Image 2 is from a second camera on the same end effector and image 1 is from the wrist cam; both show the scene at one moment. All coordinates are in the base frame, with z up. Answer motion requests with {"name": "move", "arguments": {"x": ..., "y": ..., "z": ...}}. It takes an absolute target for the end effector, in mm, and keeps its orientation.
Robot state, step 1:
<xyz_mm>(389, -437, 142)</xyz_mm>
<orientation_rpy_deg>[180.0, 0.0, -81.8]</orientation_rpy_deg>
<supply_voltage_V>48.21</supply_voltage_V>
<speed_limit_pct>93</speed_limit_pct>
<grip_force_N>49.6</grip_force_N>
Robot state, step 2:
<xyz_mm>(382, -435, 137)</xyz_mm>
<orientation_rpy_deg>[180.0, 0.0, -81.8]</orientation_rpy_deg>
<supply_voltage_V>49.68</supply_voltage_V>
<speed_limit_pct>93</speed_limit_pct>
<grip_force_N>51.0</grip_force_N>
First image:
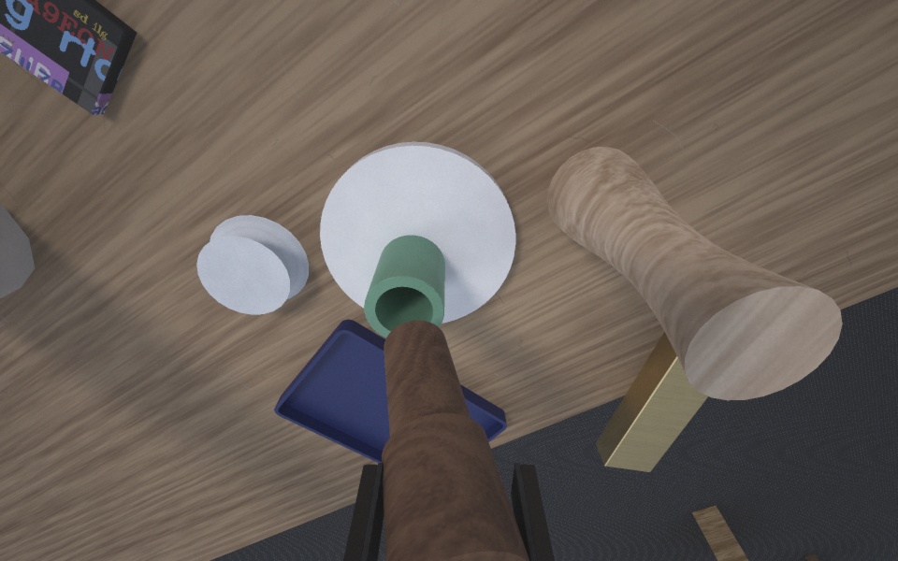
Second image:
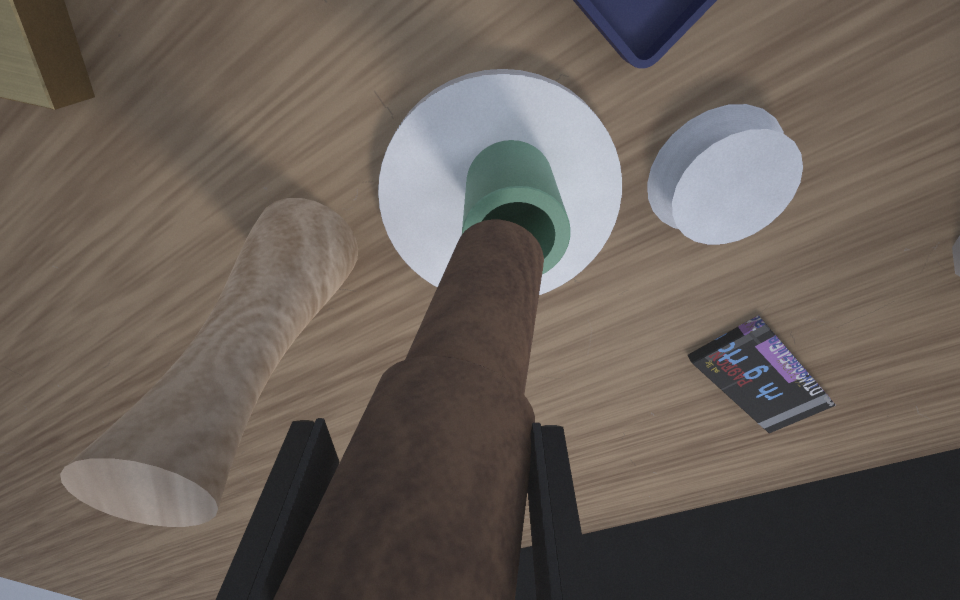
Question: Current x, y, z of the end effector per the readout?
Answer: (382, -435, 137)

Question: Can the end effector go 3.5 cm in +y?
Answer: {"name": "move", "arguments": {"x": 382, "y": -400, "z": 137}}

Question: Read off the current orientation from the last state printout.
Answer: [180.0, 0.0, -81.8]

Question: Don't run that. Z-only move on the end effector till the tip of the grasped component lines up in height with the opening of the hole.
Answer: {"name": "move", "arguments": {"x": 382, "y": -435, "z": 120}}
